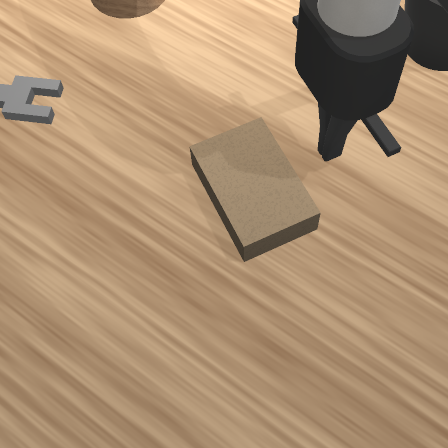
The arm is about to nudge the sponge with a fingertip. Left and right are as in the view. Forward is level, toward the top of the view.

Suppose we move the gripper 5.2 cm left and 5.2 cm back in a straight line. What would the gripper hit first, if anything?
The sponge
